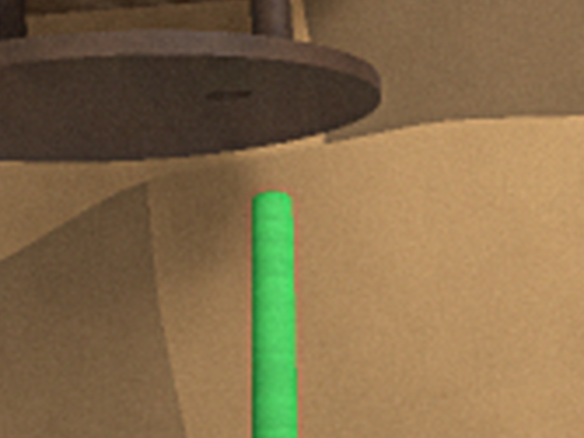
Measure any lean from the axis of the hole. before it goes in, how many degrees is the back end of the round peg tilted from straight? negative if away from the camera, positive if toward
+13.6°
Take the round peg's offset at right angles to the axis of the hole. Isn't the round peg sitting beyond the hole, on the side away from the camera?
Yes
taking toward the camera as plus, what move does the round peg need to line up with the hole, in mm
+6.2 mm
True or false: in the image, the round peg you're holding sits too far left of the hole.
False
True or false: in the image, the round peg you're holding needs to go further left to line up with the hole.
True
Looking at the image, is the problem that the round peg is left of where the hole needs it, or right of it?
It's right of it.
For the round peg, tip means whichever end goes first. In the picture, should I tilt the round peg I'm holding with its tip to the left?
Yes
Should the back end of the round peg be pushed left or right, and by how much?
Right, 3.4°
